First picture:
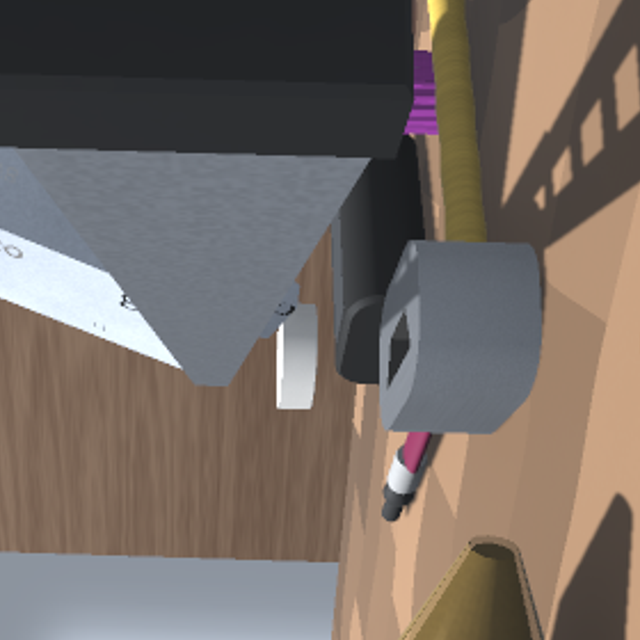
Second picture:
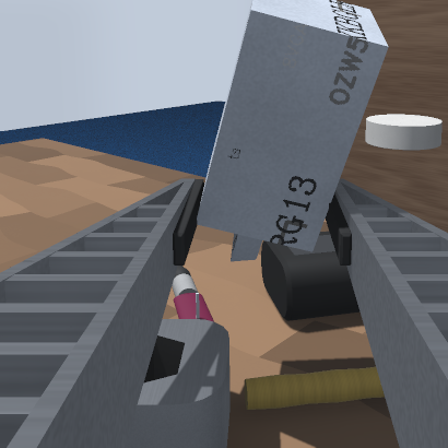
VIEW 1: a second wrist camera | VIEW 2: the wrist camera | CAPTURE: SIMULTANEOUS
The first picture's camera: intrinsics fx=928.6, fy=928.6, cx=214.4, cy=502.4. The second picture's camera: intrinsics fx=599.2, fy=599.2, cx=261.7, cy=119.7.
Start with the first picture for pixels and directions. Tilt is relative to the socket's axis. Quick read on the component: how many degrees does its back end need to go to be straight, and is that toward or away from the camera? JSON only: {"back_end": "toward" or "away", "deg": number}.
{"back_end": "away", "deg": 9}
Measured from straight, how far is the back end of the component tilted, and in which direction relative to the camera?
9°, toward the camera
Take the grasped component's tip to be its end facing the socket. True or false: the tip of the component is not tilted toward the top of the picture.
True
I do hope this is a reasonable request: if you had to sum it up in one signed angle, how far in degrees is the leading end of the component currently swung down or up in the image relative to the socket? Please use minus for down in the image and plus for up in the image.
-20°
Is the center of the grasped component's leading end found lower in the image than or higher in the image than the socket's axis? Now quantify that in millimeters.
Higher, 5.9 mm
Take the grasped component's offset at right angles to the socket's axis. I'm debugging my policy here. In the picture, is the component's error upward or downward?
Upward
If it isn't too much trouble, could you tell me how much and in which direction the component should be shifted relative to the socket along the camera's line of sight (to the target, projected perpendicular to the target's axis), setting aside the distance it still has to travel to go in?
30.2 mm toward the camera
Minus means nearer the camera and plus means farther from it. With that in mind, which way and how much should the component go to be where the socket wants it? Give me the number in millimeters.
-30.2 mm
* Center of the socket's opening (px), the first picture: (397, 347)
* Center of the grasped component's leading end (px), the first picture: (286, 310)
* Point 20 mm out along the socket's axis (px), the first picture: (277, 343)
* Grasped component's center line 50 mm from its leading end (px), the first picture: (43, 208)
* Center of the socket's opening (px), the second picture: (163, 357)
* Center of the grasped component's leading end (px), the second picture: (244, 243)
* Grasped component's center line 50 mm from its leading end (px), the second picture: (298, 68)
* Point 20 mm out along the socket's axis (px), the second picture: (160, 272)
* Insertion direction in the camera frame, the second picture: [0.00, 0.99, 0.16]
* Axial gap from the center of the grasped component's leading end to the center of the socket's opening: 16.9 mm
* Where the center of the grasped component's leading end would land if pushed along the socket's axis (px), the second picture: (245, 304)
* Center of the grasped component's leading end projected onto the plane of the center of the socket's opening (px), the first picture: (372, 312)
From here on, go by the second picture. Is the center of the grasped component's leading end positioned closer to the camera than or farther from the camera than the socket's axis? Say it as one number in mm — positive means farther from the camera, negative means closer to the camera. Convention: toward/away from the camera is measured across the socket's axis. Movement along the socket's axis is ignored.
23.4
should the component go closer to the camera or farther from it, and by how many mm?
closer to the camera, 23.4 mm
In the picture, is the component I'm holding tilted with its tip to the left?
Yes
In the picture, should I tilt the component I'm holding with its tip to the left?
No
